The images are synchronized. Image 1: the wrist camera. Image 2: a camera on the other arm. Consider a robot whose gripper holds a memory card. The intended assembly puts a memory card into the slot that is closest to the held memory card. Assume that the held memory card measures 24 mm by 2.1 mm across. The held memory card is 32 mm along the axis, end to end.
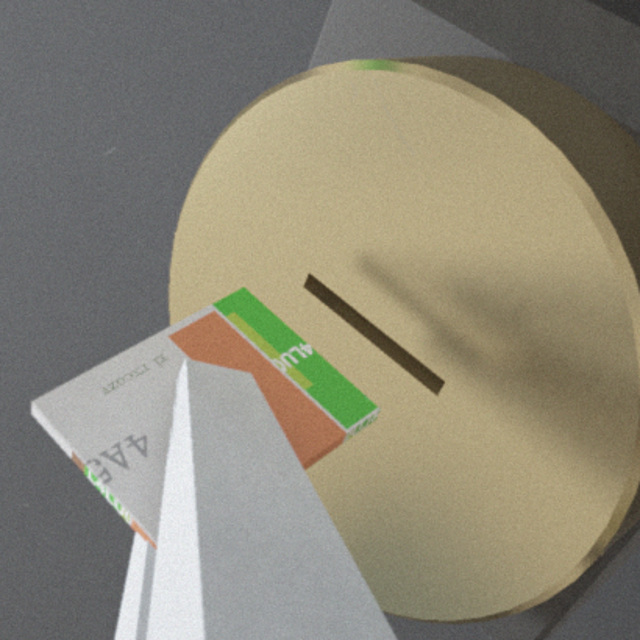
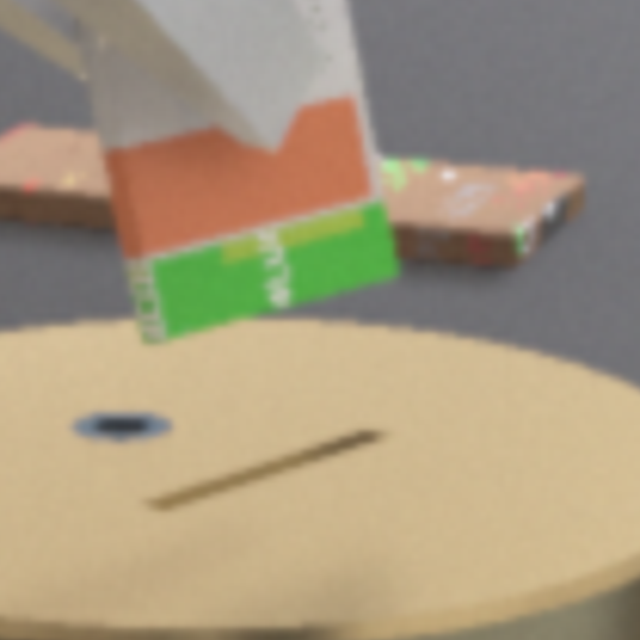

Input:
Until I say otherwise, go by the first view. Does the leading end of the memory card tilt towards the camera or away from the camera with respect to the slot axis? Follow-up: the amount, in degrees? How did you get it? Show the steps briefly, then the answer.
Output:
If it were straight, the memory card would be seen about 43° from end-on
It's seen about 55° from end-on
Its tail end leans 55 - 43 = 12° away from the camera, so its leading end points towards the camera
=> 12 degrees towards
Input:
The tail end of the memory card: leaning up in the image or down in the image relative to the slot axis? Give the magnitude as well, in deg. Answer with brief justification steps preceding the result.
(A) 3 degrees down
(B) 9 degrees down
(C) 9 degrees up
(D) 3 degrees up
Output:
Leading end at (308, 350)
30 mm back along its center line: (111, 472)
If it were straight, that would be at (119, 423)
The difference has a component of 43.5 px down in the image
At about 9.67 px/mm, that's 43.5 / 9.67 = 4.5 mm
Its tail end leans asin(4.5 / 30) = 9° that way, so its leading end points up in the image
=> B
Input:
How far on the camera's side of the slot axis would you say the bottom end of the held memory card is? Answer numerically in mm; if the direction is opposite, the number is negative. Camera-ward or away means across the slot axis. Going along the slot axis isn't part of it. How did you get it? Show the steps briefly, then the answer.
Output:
The first view: leading end at (308, 350), slot at (370, 332)
The second view: leading end at (274, 309), slot at (269, 468)
Let g be the gap along the axis, d the offset away from the first view's camera, and s the offset downward in the first view
s ≈ -0.7 mm
In the first view it looks 7.8 mm out along the axis: 0.63 g + 0.78 d = 7.8
In the second view it looks 11.4 mm out along the axis: 0.95 g + 0.3 d - 0.06 s = 11.4
Solving: g = 11.8 mm, d = 0.5 mm
=> -0.5
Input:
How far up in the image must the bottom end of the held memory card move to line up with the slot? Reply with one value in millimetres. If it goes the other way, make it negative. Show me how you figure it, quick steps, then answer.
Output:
Leading end at (308, 350), slot at (370, 332)
Gap along the axis ≈ 11.8 mm
Pushed straight in, it lands at (366, 328)
Its miss has a component of 5.5 px up in the image
Scale that way ≈ 7.64 px/mm
Offset = 5.5 / 7.64 = 0.7 mm
=> -0.7
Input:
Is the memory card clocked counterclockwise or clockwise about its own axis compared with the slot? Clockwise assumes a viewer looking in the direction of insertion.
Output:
clockwise
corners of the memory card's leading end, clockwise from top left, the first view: (245, 285), (382, 408), (377, 419), (242, 297)
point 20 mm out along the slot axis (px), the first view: (269, 372)
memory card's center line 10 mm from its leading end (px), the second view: (246, 170)
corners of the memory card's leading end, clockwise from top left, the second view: (143, 345), (379, 277), (398, 276), (162, 343)
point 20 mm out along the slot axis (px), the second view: (264, 198)
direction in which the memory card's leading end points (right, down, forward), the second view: [0.17, 0.94, 0.30]
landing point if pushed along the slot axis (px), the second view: (277, 466)
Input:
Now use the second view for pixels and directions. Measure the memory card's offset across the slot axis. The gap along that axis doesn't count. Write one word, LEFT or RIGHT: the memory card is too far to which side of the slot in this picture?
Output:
RIGHT
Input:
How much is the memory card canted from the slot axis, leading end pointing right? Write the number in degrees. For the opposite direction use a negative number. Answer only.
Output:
+11
